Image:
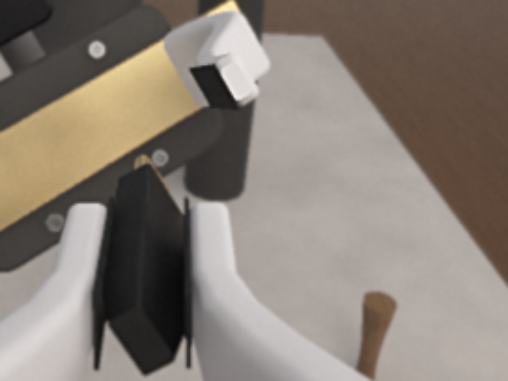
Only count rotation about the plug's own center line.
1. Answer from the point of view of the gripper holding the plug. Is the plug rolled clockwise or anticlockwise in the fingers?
Anticlockwise

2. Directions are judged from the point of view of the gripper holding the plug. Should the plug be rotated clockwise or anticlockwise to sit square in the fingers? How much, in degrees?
Clockwise, 30°

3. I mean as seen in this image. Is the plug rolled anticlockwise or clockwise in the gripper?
Anticlockwise

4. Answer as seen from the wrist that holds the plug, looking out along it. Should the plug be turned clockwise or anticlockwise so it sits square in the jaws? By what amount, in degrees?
Clockwise, 30°
